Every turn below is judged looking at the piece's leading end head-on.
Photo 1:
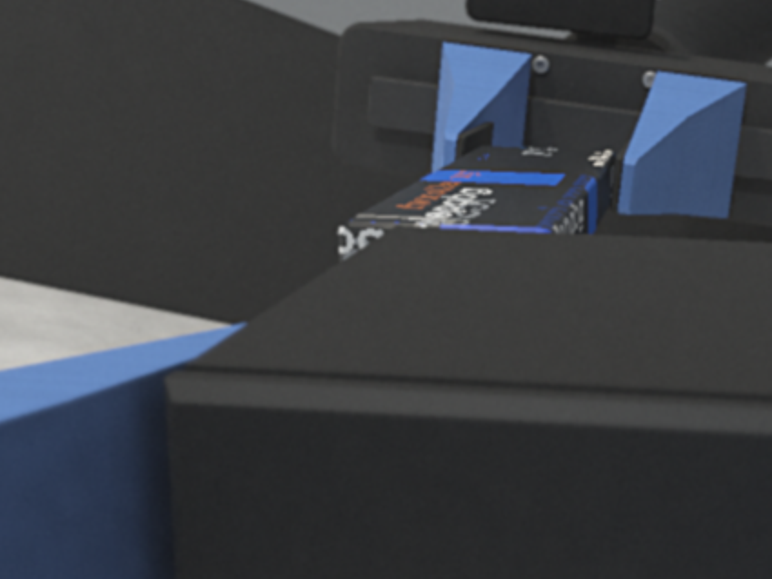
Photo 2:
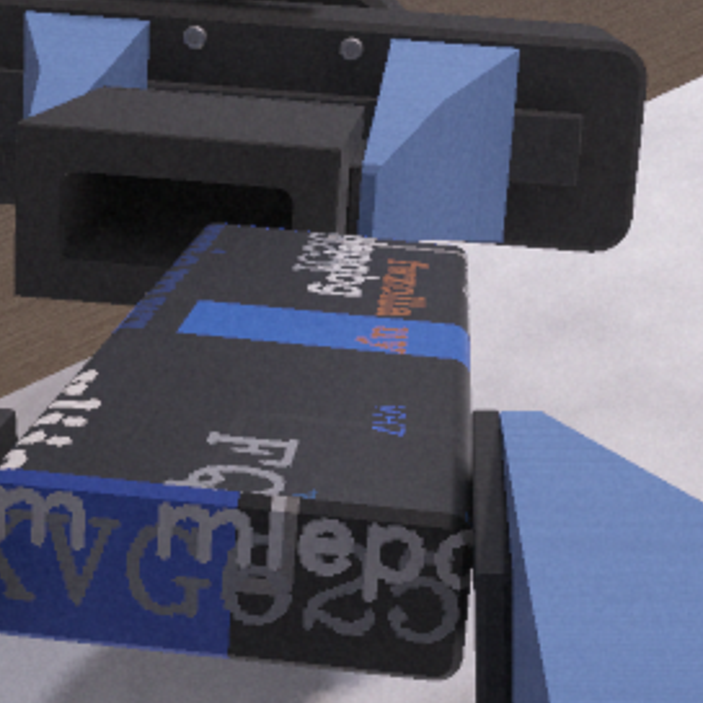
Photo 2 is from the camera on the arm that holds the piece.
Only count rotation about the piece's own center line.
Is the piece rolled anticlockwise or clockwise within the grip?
Anticlockwise
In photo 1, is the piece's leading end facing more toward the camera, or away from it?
Toward
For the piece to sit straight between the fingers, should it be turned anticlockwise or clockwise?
Clockwise
